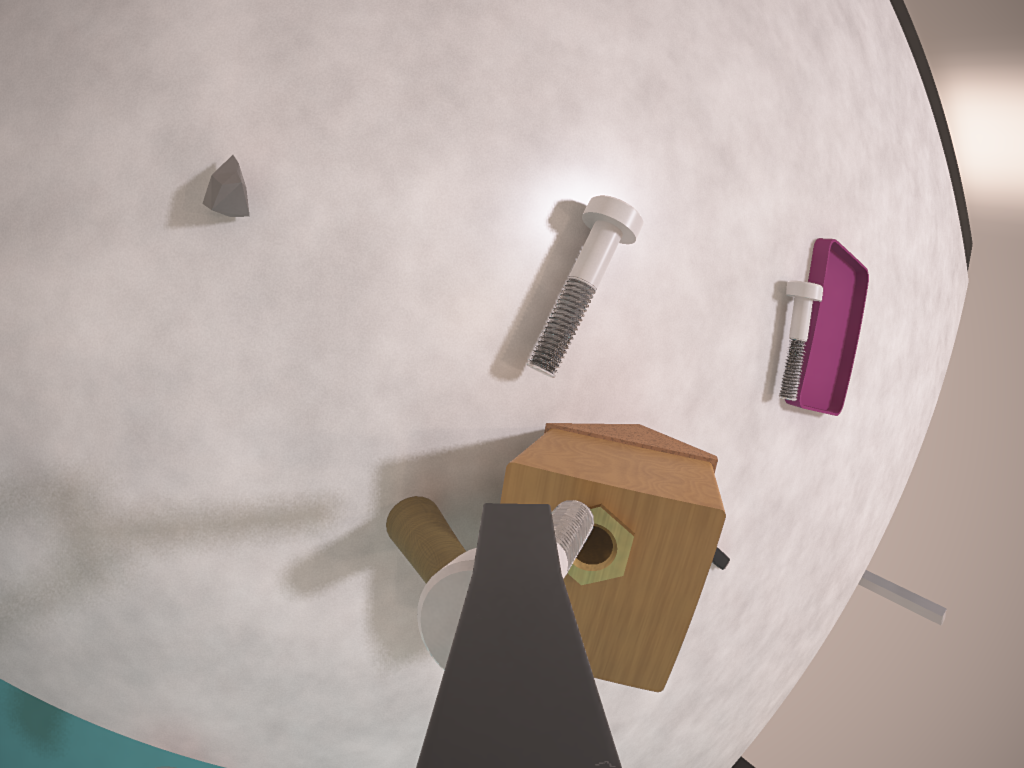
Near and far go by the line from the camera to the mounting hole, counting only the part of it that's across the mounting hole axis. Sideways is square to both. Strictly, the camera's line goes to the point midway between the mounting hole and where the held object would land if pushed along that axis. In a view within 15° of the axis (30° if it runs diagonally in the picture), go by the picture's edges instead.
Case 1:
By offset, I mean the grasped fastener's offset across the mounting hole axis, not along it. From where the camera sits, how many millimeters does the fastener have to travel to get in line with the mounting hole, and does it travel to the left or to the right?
10.6 mm, to the right
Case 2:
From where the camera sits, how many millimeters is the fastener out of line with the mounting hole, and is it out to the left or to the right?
10.6 mm, to the left
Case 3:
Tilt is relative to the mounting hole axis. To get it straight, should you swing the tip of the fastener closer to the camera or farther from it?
closer
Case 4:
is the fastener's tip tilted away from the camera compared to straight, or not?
yes
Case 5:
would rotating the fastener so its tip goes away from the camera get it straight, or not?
no
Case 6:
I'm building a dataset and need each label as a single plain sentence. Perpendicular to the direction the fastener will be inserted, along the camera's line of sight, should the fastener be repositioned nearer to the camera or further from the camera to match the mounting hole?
It should be repositioned further from the camera.
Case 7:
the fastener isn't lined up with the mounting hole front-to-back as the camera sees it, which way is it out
forward, toward the camera
